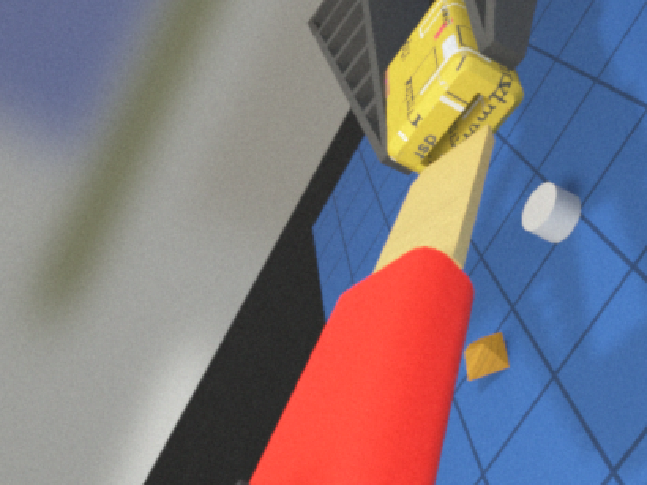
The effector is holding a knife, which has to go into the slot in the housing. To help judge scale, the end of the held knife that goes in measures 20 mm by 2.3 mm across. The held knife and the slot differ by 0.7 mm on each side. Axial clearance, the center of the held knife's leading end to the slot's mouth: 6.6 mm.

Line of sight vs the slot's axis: 31.6°

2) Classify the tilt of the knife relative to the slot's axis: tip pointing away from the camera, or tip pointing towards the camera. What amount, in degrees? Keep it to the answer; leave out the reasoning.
Away, 11.3°

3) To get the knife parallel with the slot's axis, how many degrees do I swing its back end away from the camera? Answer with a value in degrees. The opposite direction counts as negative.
11.3

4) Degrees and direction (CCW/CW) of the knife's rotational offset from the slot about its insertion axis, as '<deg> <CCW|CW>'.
13.9 CW
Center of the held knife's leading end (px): [456, 149]

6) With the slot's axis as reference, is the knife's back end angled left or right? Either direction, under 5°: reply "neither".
Left

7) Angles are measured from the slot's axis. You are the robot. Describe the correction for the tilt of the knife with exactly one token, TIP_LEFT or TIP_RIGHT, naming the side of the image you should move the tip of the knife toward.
TIP_LEFT
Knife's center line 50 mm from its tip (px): [412, 274]
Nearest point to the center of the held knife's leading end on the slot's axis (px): [457, 148]
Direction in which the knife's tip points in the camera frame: [0.32, -0.42, 0.85]
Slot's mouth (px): [454, 133]
